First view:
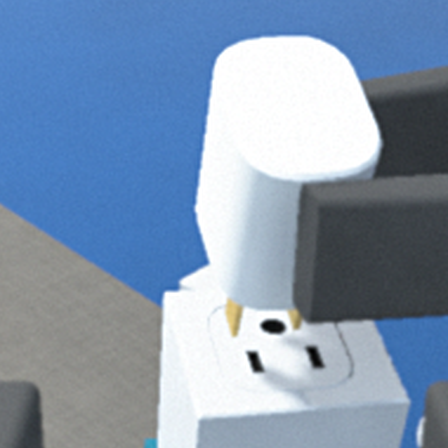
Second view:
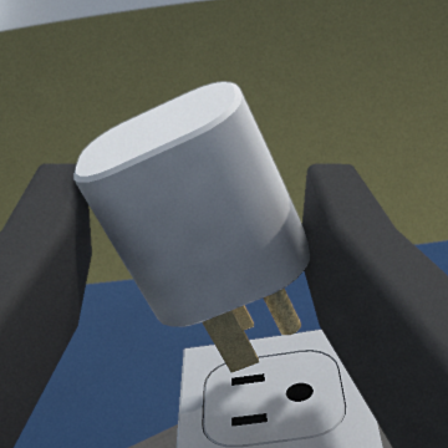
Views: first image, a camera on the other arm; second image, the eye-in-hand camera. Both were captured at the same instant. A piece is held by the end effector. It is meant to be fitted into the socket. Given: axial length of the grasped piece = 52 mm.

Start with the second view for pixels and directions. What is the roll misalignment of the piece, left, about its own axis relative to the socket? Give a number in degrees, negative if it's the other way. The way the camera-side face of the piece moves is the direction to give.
-3
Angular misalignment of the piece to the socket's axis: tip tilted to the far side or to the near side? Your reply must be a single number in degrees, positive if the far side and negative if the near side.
-1
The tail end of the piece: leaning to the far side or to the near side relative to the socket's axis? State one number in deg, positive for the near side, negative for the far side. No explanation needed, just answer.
-1
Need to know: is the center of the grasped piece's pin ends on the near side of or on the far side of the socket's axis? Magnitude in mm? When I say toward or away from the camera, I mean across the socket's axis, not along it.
Far side, 6.0 mm
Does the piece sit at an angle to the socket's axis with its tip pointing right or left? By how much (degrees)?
Right, 14°
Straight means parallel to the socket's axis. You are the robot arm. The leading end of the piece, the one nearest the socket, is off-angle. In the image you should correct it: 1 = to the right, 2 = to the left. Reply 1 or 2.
2
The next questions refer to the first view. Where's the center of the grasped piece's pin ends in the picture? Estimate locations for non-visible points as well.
(255, 303)
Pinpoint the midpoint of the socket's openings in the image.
(279, 343)
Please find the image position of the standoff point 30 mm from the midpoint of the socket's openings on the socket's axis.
(295, 221)
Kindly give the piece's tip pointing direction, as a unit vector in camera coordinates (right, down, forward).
[-0.09, 0.52, 0.85]
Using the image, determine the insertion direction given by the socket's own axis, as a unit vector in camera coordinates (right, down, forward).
[-0.06, 0.71, 0.70]
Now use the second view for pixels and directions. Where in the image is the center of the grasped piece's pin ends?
(265, 339)
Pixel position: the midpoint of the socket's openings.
(272, 395)
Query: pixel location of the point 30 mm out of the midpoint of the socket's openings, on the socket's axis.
(251, 281)
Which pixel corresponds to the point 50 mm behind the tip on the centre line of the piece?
(159, 137)
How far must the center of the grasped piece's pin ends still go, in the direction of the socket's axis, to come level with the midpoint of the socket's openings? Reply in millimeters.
10.8 mm
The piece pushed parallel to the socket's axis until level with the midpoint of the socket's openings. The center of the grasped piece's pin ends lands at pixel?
(272, 377)
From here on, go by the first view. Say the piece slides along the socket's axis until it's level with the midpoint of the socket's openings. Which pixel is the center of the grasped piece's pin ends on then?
(250, 344)
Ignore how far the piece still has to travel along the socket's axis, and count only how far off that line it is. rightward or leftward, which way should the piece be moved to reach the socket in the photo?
rightward
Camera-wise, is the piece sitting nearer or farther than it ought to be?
nearer
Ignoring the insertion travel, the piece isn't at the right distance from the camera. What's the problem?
It's too close to the camera.
